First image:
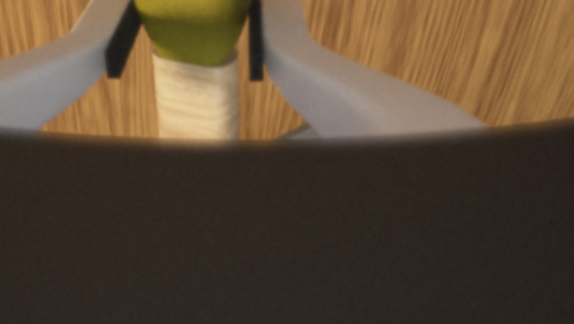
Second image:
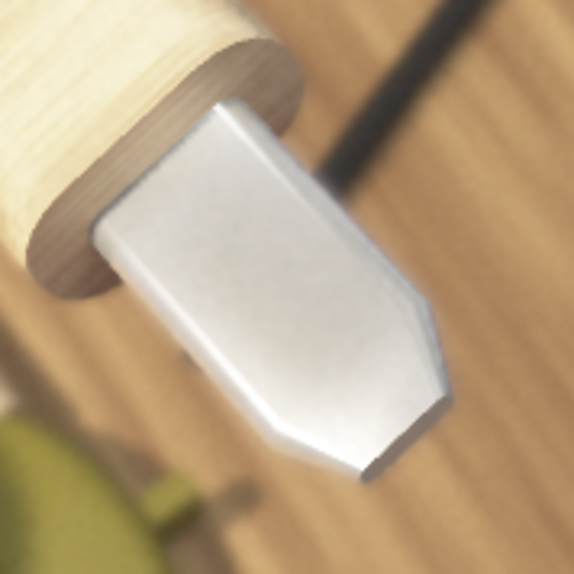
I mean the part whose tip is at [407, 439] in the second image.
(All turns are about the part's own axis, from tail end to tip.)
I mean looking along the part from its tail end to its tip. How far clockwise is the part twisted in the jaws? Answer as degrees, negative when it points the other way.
20

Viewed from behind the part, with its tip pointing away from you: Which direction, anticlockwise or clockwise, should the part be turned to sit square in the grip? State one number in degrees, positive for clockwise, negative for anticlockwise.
-20
